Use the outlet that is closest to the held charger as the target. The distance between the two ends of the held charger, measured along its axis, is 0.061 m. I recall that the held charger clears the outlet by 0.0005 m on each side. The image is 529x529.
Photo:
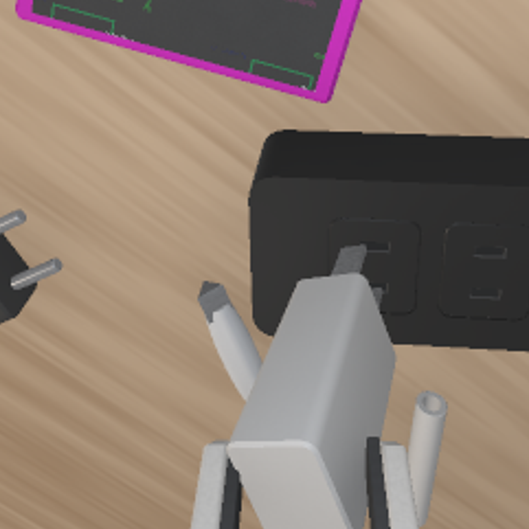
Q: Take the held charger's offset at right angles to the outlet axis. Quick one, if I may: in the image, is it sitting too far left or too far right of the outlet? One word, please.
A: left

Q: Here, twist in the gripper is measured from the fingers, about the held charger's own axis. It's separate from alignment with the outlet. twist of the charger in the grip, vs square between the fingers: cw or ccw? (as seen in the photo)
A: ccw

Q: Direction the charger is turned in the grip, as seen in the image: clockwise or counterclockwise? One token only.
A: counterclockwise

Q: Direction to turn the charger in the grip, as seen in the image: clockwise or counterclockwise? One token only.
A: clockwise

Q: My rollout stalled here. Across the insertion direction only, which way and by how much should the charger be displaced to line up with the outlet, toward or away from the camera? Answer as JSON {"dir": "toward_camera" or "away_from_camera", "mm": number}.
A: {"dir": "away_from_camera", "mm": 3.7}

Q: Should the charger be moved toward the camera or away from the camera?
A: away from the camera

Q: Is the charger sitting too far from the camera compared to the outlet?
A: No

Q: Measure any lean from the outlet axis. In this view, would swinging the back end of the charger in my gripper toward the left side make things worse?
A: Yes

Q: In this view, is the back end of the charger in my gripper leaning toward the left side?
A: Yes

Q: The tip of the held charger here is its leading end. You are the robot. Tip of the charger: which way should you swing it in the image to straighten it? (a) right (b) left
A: b

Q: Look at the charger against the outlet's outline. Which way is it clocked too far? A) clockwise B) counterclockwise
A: B

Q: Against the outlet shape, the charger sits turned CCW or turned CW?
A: CCW

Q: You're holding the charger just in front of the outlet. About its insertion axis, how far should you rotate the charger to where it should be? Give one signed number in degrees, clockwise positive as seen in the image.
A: +20°
